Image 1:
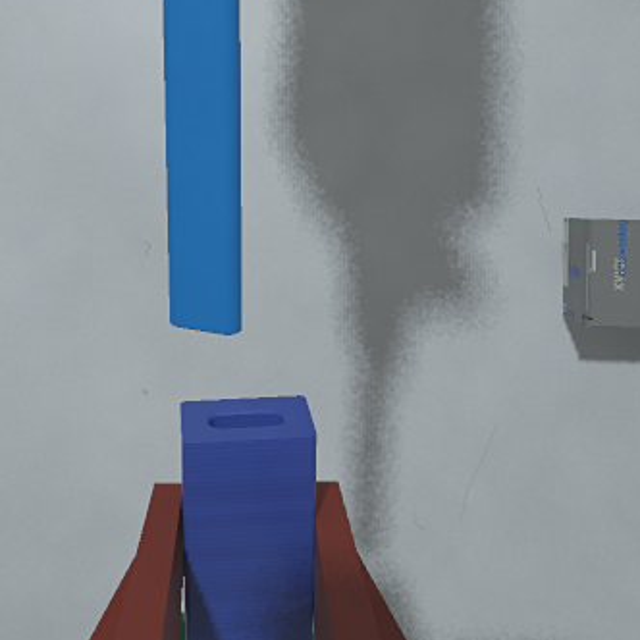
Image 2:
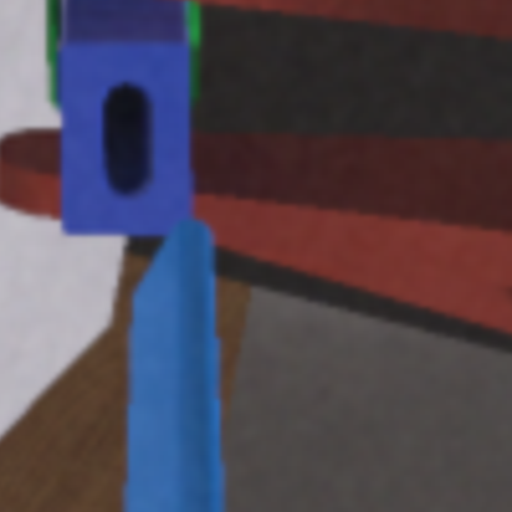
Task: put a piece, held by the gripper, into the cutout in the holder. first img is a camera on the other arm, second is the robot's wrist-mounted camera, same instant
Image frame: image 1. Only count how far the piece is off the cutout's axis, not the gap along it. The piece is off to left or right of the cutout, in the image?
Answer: Left
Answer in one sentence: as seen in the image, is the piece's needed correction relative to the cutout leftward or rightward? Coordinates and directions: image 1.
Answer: Its needed correction is rightward.
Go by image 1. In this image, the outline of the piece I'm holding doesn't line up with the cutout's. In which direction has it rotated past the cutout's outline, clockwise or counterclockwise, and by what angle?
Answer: Clockwise, 29°.
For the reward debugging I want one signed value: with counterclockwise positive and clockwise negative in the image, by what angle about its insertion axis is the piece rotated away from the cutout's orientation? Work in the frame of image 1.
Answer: -29°
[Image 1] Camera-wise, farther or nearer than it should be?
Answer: Nearer
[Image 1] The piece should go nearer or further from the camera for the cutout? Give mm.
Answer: Further, 3.1 mm.
